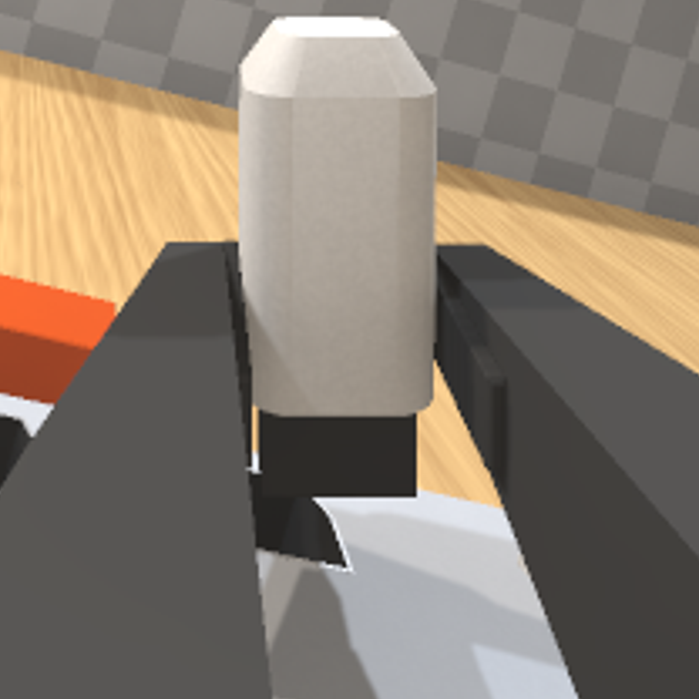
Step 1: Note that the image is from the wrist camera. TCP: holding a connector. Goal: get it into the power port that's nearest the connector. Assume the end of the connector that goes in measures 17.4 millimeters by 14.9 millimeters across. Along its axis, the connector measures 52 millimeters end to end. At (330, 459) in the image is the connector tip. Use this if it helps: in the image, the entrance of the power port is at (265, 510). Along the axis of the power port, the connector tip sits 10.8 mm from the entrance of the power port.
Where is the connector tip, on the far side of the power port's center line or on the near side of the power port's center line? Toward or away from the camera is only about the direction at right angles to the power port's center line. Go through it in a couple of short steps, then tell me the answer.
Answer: Lower end at (330, 459), power port at (265, 510)
Gap along the axis ≈ 10.8 mm
Pushed straight in, it lands at (304, 545)
Its miss has a component of 15.4 px to the near side
Scale that way ≈ 4.66 px/mm
Offset = 15.4 / 4.66 = 3.3 mm
So: near side
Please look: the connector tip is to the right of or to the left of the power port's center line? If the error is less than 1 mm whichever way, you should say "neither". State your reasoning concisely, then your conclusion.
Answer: Lower end at (330, 459), power port at (265, 510)
Gap along the axis ≈ 10.8 mm
Pushed straight in, it lands at (304, 545)
Its miss has a component of 48.5 px right
Scale that way ≈ 8.51 px/mm
Offset = 48.5 / 8.51 = 5.7 mm
So: right
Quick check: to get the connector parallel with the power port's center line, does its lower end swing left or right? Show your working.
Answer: Lower end at (330, 459)
50 mm back along its center line: (333, 46)
If it were straight, that would be at (447, 61)
The difference has a component of 111.9 px left
At about 8.53 px/mm, that's 111.9 / 8.53 = 13.1 mm
Its rear end leans asin(13.1 / 50) = 15° that way, so its lower end points right
So: left
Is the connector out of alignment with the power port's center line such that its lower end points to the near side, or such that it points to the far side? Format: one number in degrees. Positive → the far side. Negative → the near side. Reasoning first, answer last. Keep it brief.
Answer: If it were straight, the connector would be seen about 64° from end-on
It's seen about 59° from end-on
Its rear end leans 64 - 59 = 5° to the near side, so its lower end points to the far side
So: 5
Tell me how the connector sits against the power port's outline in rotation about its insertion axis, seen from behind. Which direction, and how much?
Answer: Clockwise, 6 degrees
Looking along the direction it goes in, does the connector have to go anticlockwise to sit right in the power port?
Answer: Yes
